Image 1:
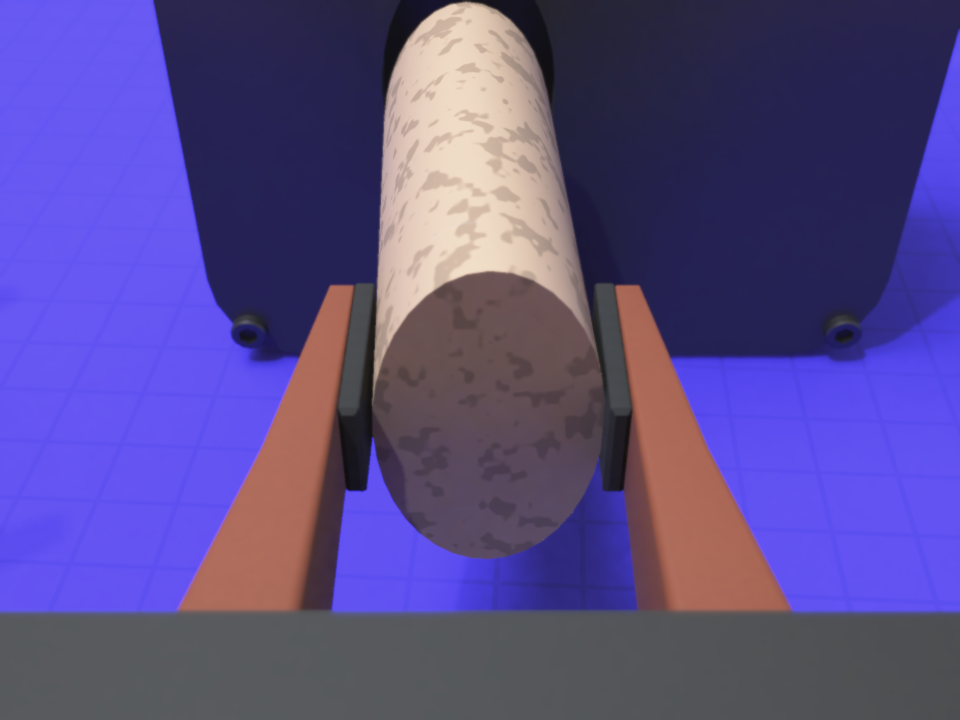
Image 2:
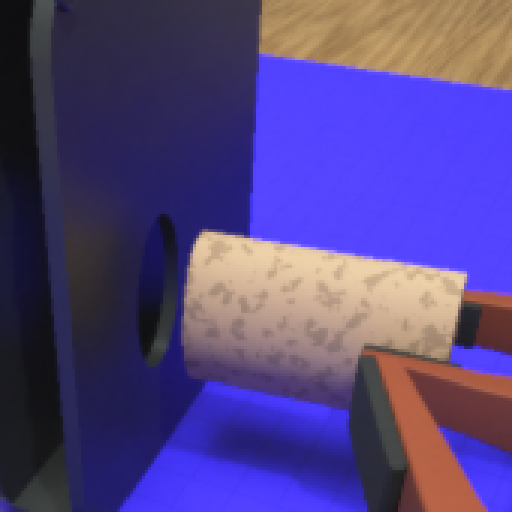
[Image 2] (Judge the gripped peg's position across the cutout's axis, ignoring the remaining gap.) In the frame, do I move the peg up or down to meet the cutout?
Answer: up
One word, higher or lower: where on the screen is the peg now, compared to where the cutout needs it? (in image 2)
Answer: lower
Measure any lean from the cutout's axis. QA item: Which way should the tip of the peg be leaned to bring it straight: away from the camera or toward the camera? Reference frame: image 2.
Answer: The tip should be leaned 2.2° away from the camera.
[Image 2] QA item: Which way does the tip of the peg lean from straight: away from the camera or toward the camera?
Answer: The tip leans 2.2° toward the camera.
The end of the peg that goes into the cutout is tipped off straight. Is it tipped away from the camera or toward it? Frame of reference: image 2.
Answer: toward
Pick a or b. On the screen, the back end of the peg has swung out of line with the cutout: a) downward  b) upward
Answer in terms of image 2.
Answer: b
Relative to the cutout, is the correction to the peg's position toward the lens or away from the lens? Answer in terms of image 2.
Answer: Toward the lens
